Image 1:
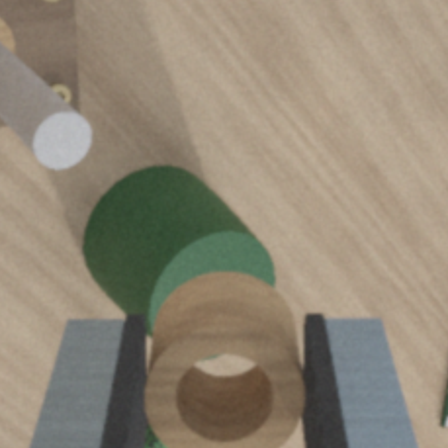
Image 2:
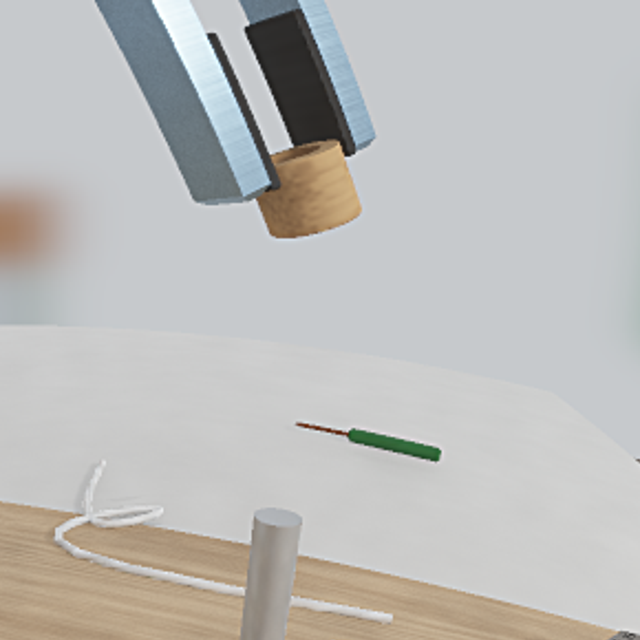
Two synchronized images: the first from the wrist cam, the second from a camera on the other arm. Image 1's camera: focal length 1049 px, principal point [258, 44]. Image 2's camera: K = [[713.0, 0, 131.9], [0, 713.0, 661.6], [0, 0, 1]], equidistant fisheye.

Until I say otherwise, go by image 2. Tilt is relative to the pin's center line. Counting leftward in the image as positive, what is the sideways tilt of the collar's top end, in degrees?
22.2°
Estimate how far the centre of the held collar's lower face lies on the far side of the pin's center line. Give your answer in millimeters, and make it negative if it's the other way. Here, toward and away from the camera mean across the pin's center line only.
-2.7
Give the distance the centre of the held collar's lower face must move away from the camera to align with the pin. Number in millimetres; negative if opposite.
2.7
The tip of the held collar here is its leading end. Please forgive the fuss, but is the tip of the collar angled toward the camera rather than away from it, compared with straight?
No
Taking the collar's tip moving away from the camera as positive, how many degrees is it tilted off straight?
17.8°
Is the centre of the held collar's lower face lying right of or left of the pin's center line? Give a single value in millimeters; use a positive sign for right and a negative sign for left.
1.6
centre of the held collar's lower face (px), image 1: [225, 336]
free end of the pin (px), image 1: [62, 140]
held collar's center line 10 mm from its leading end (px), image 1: [224, 386]
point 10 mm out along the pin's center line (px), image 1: [86, 164]
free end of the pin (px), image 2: [278, 516]
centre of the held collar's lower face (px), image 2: [316, 221]
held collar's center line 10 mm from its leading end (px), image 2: [295, 166]
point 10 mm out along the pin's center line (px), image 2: [284, 466]
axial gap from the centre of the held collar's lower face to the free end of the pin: 54.8 mm
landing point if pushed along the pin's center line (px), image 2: [285, 523]
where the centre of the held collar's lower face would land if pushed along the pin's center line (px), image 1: [59, 159]
